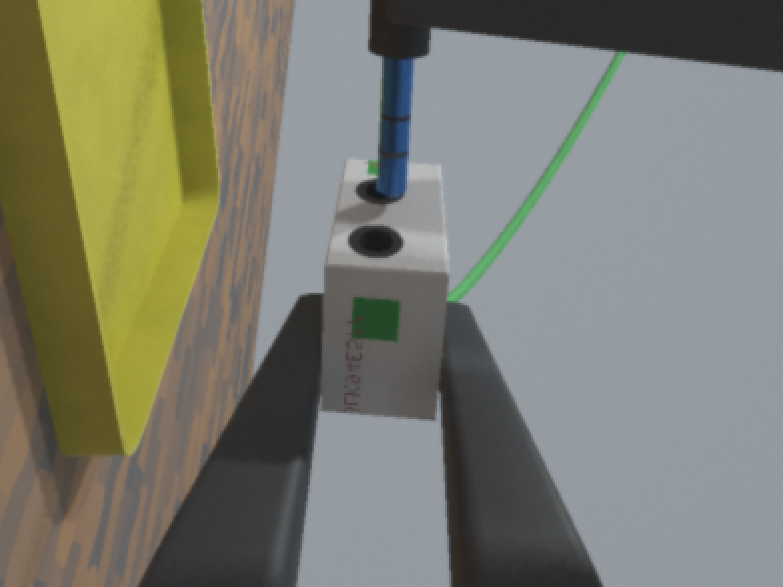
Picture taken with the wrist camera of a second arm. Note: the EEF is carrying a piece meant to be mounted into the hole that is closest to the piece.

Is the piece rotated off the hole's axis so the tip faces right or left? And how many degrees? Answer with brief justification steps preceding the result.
Tip at (391, 191)
30 mm back along its center line: (398, 50)
If it were straight, that would be at (399, 52)
The difference has a component of 1.0 px left
At about 5.24 px/mm, that's 1.0 / 5.24 = 0.2 mm
Its back end leans asin(0.2 / 30) = 0° that way
Final answer: 0°

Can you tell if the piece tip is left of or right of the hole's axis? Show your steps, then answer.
Tip at (391, 191), hole at (380, 190)
Gap along the axis ≈ 2.0 mm
Pushed straight in, it lands at (390, 200)
Its miss has a component of 11.3 px right
Scale that way ≈ 4.84 px/mm
Offset = 11.3 / 4.84 = 2.3 mm
Final answer: Right

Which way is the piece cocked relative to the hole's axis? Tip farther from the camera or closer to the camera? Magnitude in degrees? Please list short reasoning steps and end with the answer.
If it were straight, the piece would be seen about 60° from end-on
It's seen about 62° from end-on
Its back end leans 62 - 60 = 2° farther from the camera, so its tip points closer to the camera
Final answer: Closer, 2°

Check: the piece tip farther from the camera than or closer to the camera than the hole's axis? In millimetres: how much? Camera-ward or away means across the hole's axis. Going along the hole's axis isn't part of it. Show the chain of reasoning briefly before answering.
Tip at (391, 191), hole at (380, 190)
Gap along the axis ≈ 2.0 mm
Pushed straight in, it lands at (390, 200)
Its miss has a component of 8.8 px closer to the camera
Scale that way ≈ 2.53 px/mm
Offset = 8.8 / 2.53 = 3.5 mm
Final answer: Closer, 3.5 mm

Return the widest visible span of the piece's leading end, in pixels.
22 px

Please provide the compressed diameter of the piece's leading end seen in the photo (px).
10 px

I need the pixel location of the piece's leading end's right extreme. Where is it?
(402, 192)

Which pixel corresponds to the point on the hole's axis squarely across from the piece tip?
(380, 182)
